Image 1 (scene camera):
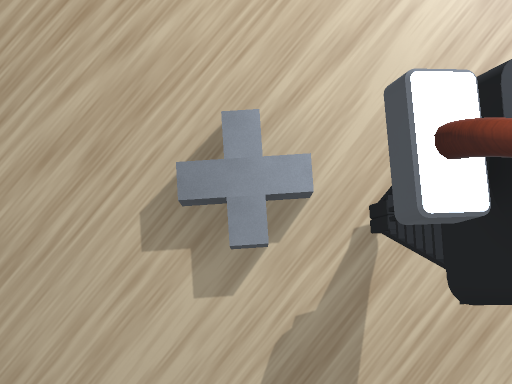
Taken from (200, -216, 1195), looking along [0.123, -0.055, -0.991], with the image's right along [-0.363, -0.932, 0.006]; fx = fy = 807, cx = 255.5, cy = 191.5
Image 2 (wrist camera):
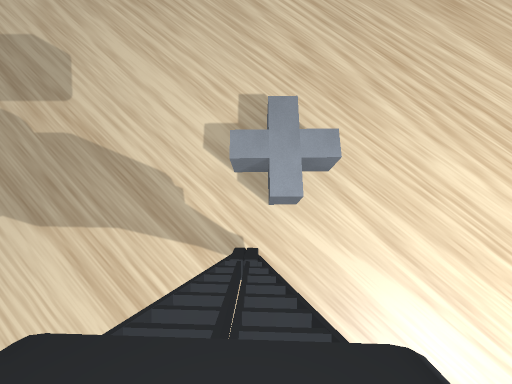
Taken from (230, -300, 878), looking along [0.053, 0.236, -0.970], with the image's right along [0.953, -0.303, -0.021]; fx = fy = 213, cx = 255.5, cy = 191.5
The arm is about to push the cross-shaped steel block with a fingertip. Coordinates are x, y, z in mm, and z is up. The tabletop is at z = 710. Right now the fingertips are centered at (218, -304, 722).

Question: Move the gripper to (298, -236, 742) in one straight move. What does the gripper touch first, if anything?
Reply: The cross-shaped steel block
